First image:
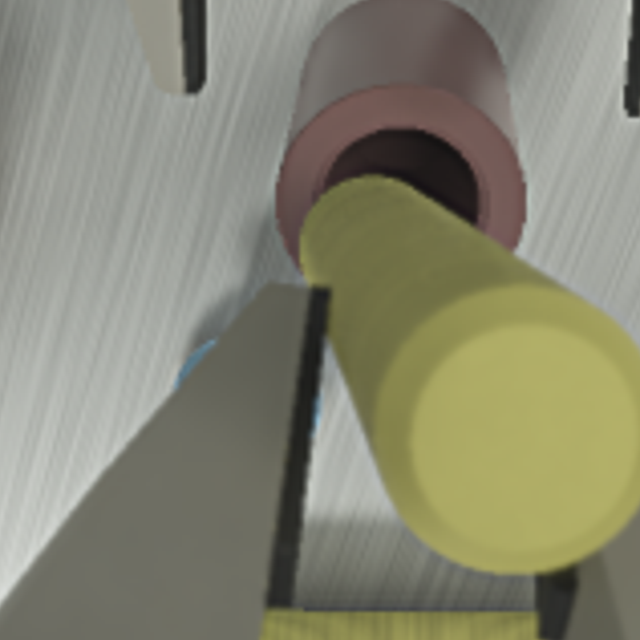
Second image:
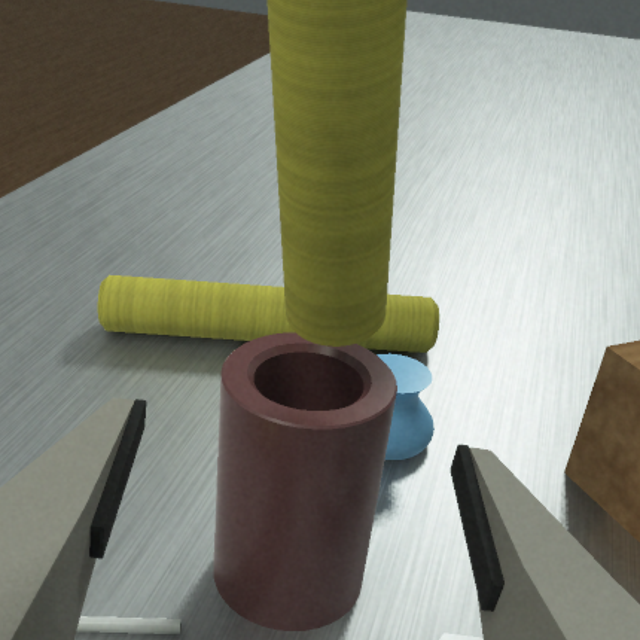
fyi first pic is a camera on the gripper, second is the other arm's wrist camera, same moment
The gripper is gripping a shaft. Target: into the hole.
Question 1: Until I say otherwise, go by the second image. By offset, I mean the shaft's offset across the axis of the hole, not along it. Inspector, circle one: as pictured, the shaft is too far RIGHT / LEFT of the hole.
Right
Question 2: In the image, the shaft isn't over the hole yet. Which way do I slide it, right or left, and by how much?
Left, 3 mm
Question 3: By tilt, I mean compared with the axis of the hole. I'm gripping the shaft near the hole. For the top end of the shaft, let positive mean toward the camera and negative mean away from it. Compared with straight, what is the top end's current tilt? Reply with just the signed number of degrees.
16
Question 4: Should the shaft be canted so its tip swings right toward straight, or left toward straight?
Left
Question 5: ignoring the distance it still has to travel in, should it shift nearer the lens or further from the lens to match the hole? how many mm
nearer the lens, 1 mm
